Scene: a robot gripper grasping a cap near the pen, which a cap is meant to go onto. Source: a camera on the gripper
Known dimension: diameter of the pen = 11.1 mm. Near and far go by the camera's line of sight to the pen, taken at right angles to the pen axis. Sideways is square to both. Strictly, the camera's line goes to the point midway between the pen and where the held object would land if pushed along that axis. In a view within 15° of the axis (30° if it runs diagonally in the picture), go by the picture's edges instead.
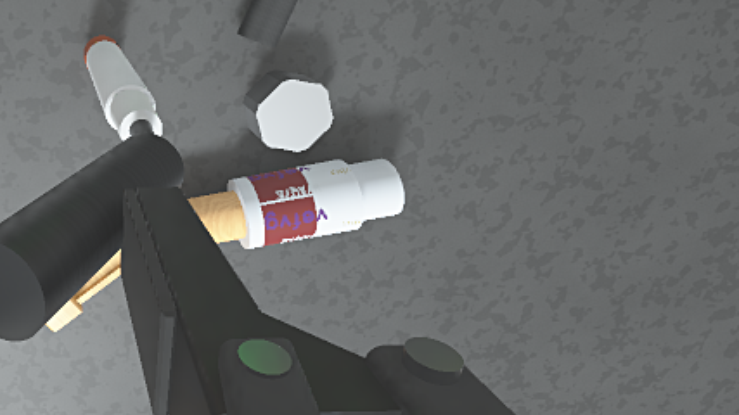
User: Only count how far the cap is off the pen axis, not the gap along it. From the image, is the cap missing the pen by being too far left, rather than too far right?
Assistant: Yes
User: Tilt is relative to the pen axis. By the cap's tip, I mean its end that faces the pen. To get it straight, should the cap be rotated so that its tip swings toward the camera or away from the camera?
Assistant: Toward the camera
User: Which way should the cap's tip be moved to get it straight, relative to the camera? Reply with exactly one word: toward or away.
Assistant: toward
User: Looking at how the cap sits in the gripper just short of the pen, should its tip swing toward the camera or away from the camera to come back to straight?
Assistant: Its tip should swing 17° toward the camera.
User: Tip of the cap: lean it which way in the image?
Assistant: Left
